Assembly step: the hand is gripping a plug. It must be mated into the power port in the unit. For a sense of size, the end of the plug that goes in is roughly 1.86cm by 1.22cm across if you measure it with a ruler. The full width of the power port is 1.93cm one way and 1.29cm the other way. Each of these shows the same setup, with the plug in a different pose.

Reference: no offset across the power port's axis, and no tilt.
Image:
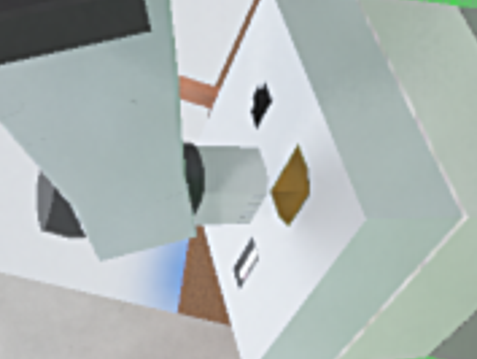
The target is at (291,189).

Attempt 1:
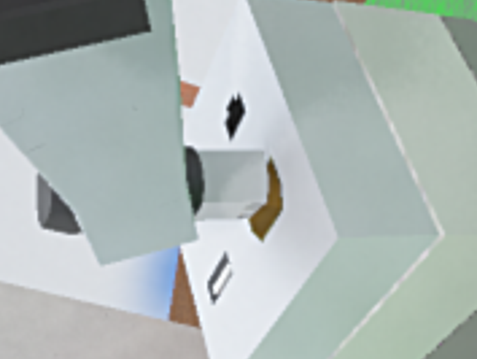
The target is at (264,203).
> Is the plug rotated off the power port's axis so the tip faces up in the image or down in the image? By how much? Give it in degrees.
Up, 1°

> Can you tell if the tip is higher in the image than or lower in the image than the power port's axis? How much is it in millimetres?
Higher, 4.1 mm

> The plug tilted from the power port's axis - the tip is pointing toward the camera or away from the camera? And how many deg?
Toward, 2°

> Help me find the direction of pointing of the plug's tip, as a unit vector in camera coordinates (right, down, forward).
[0.90, -0.03, 0.44]

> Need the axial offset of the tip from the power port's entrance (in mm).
2.0 mm

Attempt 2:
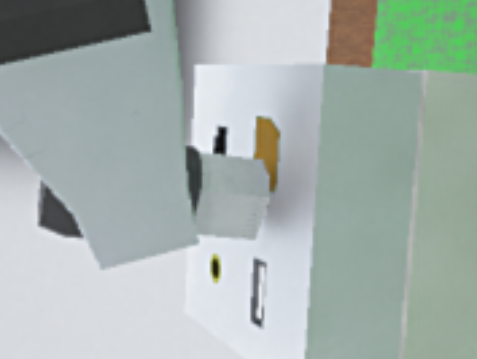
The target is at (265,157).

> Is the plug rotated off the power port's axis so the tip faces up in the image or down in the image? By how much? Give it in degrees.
Down, 6°

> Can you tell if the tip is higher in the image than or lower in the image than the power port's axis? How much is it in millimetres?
Lower, 11.8 mm

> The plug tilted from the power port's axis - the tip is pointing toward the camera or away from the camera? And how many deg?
Toward, 7°

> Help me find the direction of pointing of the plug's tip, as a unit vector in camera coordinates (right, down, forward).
[0.93, 0.10, 0.36]

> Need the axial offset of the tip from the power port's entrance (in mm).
4.8 mm

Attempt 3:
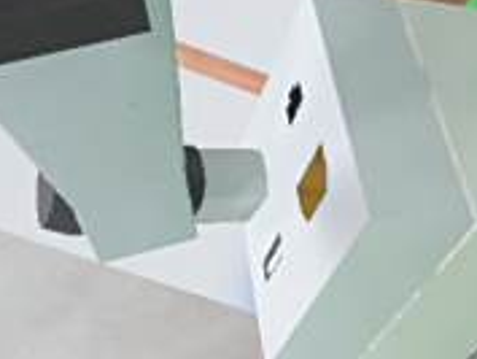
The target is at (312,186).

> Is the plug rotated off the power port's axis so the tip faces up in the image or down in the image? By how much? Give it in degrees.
Up, 3°

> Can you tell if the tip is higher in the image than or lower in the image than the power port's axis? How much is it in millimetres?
Lower, 1.8 mm

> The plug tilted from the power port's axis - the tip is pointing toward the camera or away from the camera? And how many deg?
Away, 8°

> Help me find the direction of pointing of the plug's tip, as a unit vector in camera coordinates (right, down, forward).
[0.88, -0.01, 0.47]

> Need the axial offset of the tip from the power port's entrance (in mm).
17.0 mm

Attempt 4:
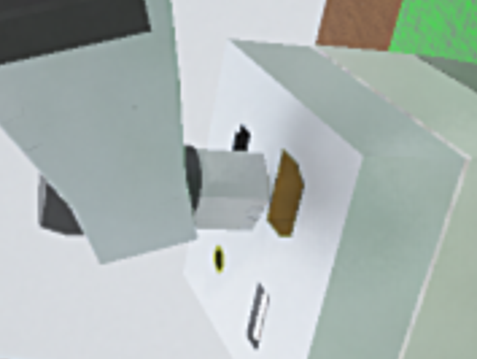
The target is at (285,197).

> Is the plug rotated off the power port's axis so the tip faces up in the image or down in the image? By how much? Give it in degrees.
Down, 3°

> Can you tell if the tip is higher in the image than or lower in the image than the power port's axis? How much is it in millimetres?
Higher, 0.6 mm

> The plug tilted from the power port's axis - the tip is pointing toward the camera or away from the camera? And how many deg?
Toward, 6°

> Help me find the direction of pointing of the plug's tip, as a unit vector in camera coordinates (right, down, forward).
[0.92, 0.04, 0.38]

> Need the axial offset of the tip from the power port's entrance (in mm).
5.2 mm

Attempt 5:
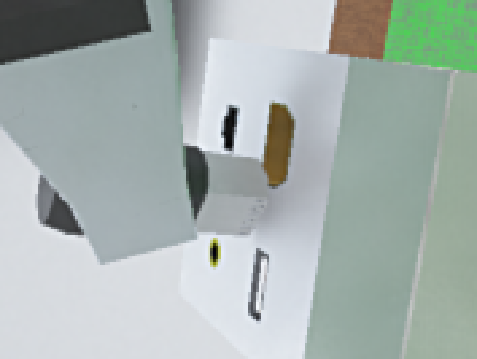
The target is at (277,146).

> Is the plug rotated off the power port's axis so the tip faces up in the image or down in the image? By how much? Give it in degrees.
Down, 3°

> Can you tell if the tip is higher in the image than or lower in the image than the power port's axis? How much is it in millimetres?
Lower, 14.1 mm

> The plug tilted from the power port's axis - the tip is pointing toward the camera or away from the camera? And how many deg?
Away, 2°

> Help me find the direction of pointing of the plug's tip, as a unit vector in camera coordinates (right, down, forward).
[0.86, 0.09, 0.50]

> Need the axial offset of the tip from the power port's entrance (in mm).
1.7 mm

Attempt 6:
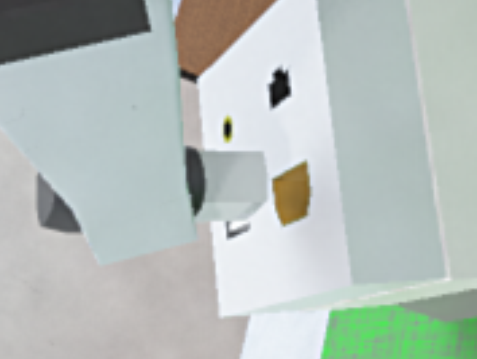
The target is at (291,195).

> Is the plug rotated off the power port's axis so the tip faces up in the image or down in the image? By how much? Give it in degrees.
0°

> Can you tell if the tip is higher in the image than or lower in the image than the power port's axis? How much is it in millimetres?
Higher, 1.7 mm

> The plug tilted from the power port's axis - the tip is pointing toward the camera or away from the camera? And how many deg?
0°

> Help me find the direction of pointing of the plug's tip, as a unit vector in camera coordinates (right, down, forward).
[0.88, -0.01, 0.47]

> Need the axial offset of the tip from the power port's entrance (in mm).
11.7 mm

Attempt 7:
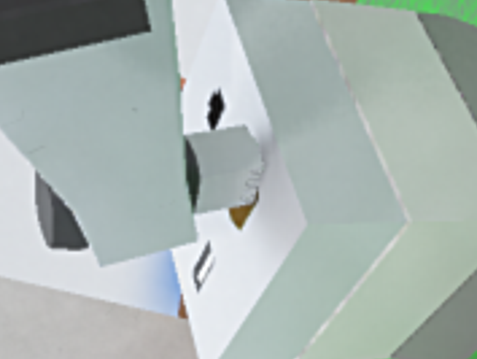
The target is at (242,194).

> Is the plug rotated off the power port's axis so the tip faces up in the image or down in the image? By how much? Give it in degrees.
Up, 10°

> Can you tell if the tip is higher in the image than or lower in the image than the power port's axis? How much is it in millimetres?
Higher, 6.8 mm

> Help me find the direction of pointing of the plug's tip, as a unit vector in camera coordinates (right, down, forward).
[0.87, -0.19, 0.45]

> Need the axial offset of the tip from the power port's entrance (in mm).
1.7 mm
